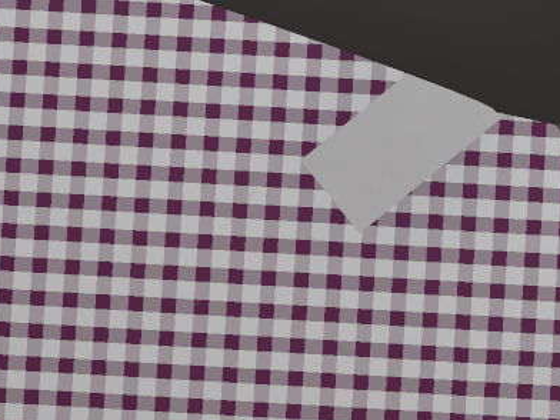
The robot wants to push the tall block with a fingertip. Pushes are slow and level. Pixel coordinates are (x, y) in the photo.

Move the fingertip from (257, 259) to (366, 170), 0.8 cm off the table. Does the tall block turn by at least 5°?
No
